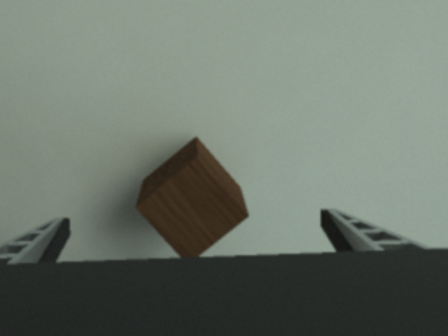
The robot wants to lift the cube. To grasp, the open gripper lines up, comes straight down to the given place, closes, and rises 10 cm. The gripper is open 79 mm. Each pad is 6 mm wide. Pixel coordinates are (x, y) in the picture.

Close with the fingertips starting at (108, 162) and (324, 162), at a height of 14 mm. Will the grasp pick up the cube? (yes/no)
no
